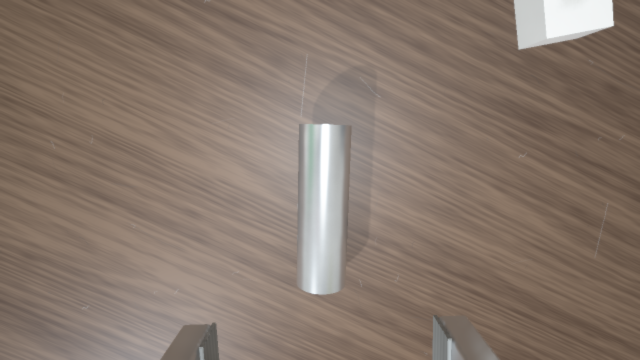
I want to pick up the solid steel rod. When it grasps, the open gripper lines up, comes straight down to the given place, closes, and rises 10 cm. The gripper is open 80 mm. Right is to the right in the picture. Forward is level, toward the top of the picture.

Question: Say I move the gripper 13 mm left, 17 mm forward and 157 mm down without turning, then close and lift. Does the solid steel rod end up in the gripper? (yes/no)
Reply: yes

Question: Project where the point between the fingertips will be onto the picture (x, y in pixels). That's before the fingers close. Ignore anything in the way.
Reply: (305, 204)

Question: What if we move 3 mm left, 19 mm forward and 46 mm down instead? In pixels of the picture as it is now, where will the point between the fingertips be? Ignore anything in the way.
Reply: (317, 248)

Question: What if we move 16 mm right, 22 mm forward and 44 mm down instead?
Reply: (357, 245)
